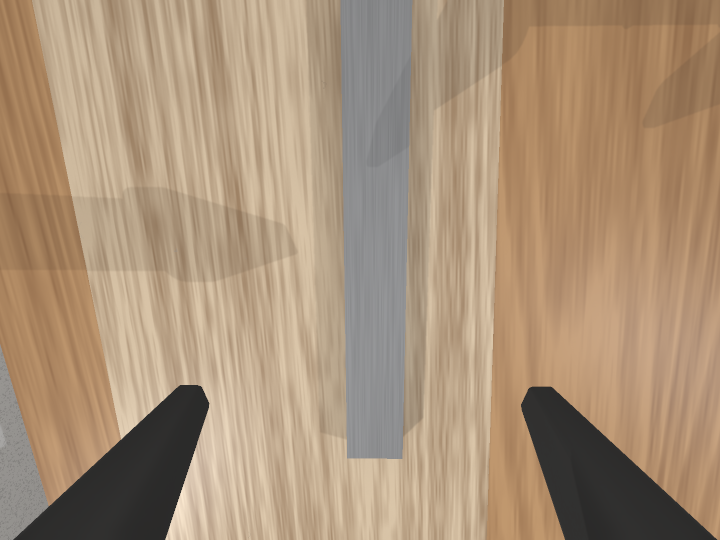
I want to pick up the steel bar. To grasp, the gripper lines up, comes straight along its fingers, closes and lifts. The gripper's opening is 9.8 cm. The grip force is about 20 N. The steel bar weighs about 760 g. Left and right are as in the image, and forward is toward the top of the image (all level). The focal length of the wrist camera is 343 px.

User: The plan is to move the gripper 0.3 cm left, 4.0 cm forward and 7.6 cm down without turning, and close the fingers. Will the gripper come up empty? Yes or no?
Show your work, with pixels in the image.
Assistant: Open fingertips: [262, 239] and [456, 239]
Their height above the table: 0.5 cm
Way in: clear.
The fingers overlap it by 1.4 cm from their tips.
Width at the pads: 2.9 cm
Once gripped, the pads press on it head-on.
Weight: about 760 g
Center of mass: [374, 253]
The pads can hold that.
Answer: No

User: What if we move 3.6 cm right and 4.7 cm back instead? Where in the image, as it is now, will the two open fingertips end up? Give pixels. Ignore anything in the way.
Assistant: [325, 524] and [620, 527]

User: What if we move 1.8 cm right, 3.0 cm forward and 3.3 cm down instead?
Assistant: [283, 278] and [538, 278]

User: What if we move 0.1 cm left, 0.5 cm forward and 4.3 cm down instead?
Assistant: [247, 329] and [476, 329]

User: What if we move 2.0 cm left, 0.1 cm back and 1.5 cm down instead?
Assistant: [168, 374] and [448, 375]

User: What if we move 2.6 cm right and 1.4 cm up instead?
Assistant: [277, 424] and [646, 426]

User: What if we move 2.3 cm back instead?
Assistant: [211, 459] and [518, 461]
